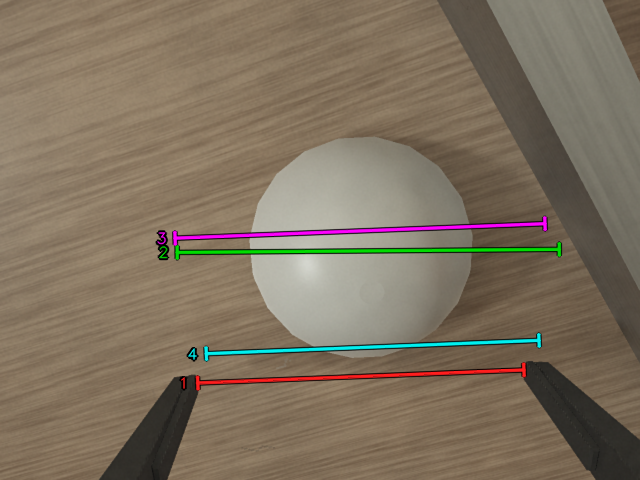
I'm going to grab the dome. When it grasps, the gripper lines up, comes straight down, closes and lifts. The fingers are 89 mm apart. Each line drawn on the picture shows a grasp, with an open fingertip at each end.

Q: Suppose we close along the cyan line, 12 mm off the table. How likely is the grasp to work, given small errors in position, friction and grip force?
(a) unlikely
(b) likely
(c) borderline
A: a
